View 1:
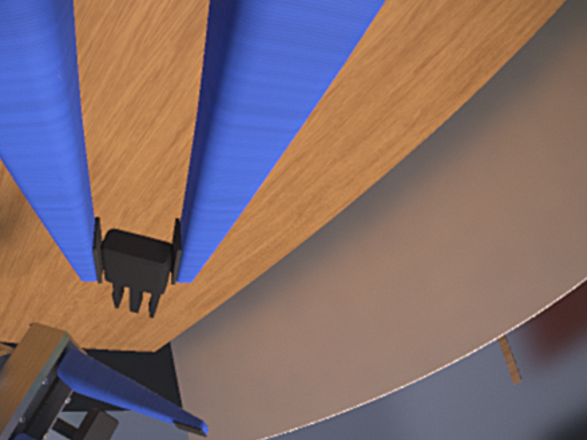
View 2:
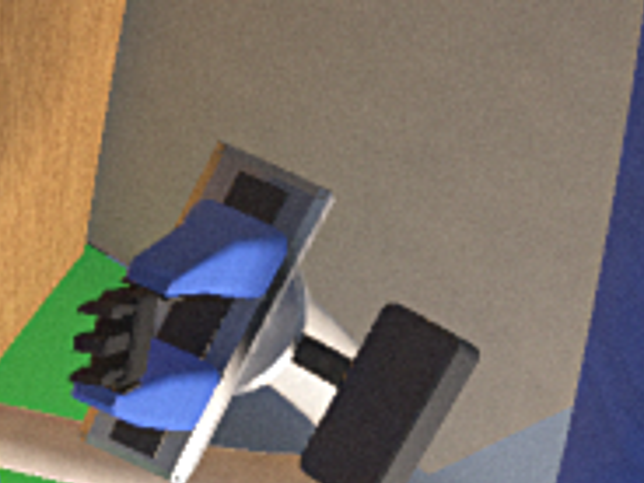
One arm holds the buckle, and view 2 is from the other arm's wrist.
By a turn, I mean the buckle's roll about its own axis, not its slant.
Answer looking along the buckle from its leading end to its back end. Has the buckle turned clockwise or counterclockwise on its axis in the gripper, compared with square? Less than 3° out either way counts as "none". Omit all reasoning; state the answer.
Counterclockwise
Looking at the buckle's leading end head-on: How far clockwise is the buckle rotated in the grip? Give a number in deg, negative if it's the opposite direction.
-16
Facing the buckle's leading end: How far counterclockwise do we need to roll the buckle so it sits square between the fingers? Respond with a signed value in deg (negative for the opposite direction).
-16
